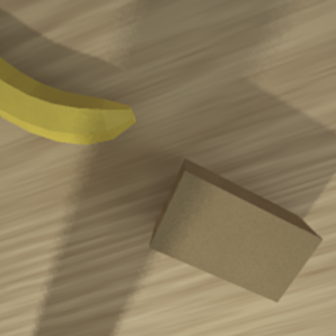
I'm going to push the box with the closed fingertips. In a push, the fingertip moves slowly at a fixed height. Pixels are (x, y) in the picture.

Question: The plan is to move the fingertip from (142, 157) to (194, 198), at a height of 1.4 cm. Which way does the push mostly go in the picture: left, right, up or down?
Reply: right

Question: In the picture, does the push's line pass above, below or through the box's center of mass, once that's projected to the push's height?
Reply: Through it

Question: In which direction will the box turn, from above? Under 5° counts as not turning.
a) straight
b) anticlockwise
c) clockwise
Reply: a
